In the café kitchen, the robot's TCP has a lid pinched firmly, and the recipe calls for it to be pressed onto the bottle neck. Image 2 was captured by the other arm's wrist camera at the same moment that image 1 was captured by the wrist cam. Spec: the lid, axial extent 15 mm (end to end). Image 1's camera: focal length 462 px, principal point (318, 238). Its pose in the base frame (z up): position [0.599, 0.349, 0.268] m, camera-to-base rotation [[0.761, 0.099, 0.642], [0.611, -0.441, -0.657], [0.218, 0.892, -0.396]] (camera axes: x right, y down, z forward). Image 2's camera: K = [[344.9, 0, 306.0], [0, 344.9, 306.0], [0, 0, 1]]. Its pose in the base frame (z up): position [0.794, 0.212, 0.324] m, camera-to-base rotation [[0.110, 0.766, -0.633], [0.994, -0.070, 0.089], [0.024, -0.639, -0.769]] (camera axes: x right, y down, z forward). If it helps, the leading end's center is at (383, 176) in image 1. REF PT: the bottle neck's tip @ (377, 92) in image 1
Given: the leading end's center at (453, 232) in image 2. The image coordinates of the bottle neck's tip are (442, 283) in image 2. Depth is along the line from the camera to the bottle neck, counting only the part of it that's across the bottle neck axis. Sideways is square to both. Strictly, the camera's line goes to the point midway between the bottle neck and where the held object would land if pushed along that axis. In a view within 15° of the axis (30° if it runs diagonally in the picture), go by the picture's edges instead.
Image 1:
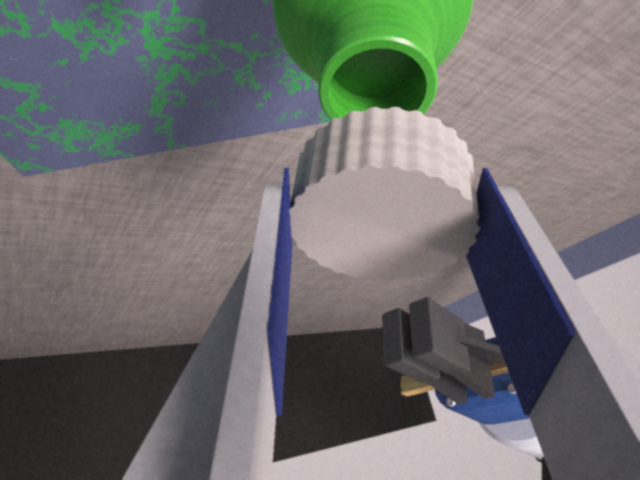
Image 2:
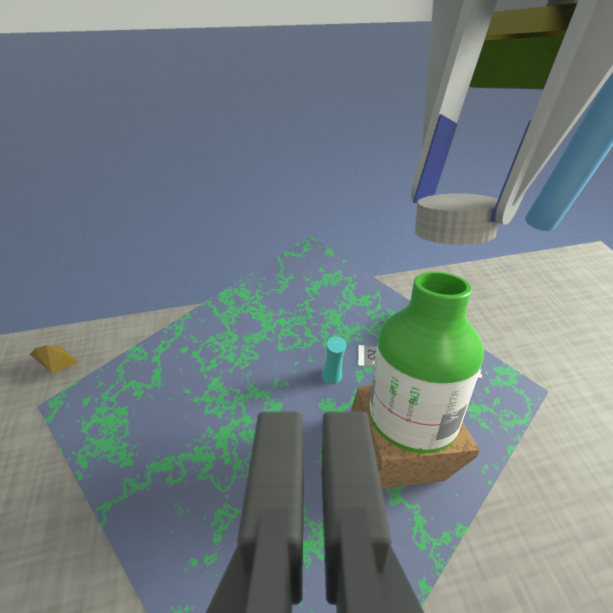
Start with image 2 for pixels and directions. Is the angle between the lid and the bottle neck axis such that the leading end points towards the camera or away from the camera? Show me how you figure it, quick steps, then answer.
If it were straight, the lid would be seen about 71° from end-on
It's seen about 73° from end-on
Its tail end leans 73 - 71 = 2° away from the camera, so its leading end points towards the camera
Answer: towards
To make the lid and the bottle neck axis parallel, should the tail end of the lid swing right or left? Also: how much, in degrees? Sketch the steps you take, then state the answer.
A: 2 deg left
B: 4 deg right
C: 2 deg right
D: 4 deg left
Leading end at (453, 232)
10 mm back along its center line: (456, 211)
If it were straight, that would be at (458, 211)
The difference has a component of 1.7 px left
At about 2.31 px/mm, that's 1.7 / 2.31 = 0.7 mm
Its tail end leans asin(0.7 / 10) = 4° that way, so its leading end points right
Answer: B
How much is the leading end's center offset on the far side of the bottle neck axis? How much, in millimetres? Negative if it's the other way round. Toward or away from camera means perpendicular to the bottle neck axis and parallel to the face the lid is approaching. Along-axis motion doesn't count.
0.0
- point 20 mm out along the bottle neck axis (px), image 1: (381, 150)
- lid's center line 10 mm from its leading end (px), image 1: (381, 213)
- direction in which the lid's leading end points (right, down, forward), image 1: [0.11, -0.81, 0.58]
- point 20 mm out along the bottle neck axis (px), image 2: (450, 247)
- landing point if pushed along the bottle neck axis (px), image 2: (442, 283)
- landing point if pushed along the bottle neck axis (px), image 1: (377, 92)
